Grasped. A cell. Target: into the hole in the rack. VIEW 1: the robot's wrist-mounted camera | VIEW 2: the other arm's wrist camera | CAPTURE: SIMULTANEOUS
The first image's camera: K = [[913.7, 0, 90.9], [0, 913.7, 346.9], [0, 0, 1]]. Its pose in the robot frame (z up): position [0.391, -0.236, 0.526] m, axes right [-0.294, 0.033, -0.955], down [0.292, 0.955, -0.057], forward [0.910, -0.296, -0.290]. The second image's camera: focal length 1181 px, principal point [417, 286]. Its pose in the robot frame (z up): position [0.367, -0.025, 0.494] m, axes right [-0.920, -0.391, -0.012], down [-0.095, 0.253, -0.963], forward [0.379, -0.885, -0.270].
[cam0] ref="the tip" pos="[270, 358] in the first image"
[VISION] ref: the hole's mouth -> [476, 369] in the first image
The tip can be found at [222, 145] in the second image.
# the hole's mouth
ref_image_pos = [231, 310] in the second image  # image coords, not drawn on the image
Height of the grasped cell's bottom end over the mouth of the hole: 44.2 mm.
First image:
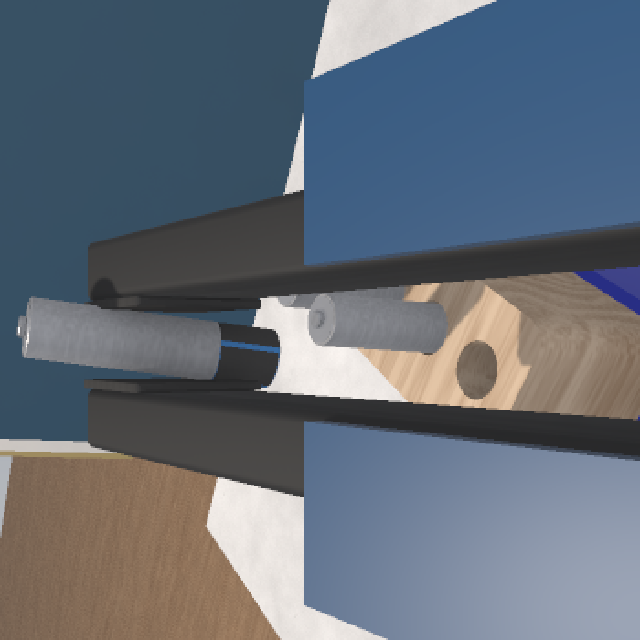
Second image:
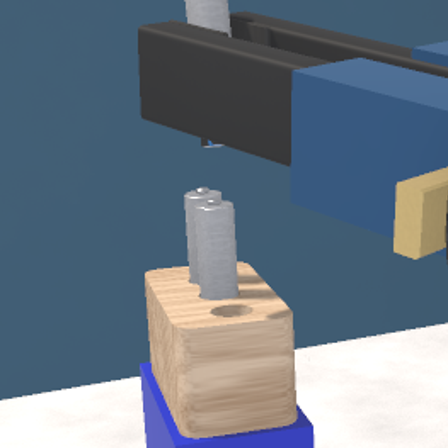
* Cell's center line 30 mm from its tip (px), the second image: [209, 27]
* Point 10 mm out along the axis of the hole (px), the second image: [229, 274]
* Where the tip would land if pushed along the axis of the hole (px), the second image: [231, 311]
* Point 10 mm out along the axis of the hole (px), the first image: [432, 367]
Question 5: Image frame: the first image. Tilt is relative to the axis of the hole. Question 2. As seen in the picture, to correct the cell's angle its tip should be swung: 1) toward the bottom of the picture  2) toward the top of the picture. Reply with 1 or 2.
2
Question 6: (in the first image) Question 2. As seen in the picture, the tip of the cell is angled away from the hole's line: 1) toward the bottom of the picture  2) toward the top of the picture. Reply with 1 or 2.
1
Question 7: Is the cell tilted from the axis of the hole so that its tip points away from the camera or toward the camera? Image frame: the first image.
Toward
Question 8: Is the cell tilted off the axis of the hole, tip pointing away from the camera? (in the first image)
No
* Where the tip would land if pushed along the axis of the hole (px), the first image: [477, 371]
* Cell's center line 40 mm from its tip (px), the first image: [48, 329]
